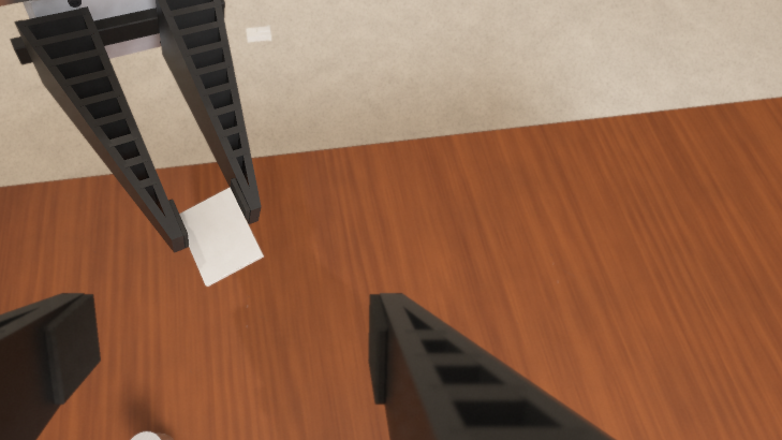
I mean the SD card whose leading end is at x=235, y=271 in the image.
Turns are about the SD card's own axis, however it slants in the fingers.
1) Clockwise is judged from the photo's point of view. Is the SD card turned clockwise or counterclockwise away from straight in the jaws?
counterclockwise
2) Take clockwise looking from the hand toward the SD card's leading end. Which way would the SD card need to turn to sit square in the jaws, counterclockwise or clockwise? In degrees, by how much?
19.1 deg counterclockwise
